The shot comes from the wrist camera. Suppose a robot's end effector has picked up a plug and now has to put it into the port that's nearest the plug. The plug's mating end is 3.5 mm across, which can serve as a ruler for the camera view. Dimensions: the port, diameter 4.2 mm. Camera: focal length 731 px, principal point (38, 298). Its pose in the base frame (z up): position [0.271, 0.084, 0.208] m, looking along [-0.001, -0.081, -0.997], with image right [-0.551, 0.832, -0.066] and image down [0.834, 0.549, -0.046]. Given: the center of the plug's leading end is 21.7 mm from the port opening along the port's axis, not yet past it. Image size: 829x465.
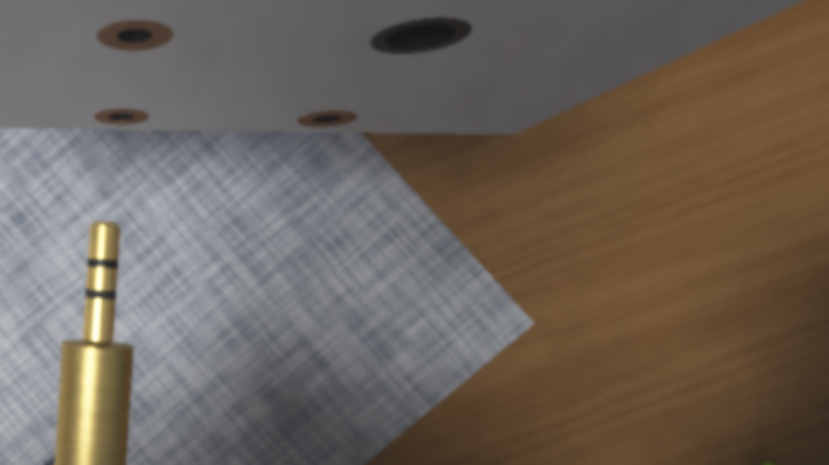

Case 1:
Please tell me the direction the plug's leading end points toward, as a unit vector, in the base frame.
[-0.86, -0.50, 0.10]
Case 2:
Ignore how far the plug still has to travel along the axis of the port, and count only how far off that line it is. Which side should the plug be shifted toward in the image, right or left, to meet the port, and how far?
Right, 2.8 mm
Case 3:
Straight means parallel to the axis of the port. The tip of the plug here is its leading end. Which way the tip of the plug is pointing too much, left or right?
It points too much to the right.
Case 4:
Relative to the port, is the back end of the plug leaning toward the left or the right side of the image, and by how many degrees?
Toward the left side, 2 degrees
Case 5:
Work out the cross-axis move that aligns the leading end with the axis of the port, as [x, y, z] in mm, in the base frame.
[-1.5, 2.4, -0.2]
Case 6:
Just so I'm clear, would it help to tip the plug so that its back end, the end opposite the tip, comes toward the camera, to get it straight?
Yes
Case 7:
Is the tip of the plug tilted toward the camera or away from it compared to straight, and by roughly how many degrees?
Toward the camera, 6°
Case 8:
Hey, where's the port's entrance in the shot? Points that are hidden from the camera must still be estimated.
(134, 35)
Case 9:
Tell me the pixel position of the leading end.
(105, 222)
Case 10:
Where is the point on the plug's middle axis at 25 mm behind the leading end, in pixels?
(91, 438)
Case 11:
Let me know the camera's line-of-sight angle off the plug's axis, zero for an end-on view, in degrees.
87°
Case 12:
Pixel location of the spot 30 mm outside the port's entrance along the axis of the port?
(128, 295)
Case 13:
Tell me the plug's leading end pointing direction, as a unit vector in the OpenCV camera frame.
[0.06, -1.00, -0.06]
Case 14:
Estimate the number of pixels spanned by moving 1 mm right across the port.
8.8
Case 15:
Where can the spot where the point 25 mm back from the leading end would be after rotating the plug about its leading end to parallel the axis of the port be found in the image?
(99, 443)
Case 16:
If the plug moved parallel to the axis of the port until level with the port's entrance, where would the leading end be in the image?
(110, 34)
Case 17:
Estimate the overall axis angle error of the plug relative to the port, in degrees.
6°
